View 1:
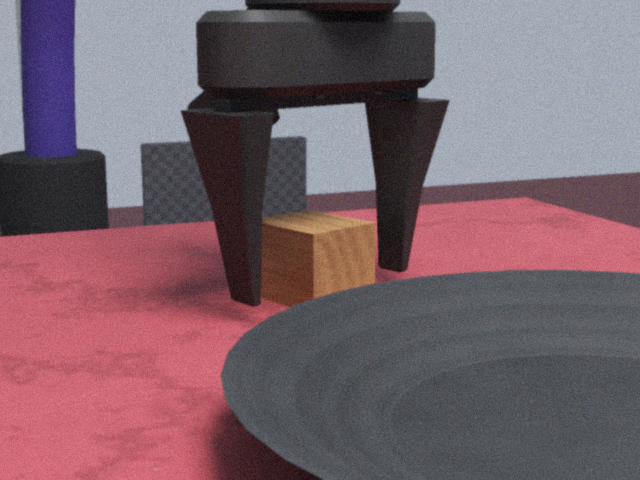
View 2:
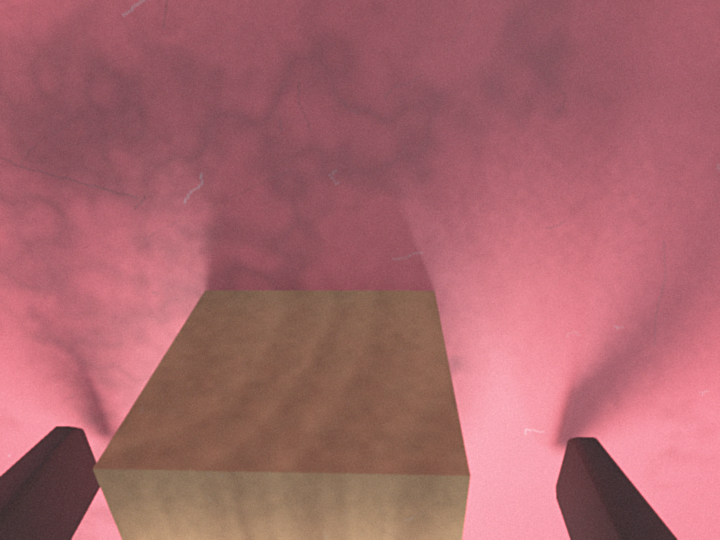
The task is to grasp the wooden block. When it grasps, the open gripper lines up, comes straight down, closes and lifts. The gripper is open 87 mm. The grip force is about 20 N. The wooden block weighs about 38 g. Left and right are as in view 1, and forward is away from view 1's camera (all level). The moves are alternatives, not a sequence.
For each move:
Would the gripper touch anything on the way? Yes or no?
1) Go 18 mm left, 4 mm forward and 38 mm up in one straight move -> No
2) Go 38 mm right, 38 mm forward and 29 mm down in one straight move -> Yes
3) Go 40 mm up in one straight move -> No
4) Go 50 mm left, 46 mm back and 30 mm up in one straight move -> Yes
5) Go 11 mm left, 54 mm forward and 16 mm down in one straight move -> Yes
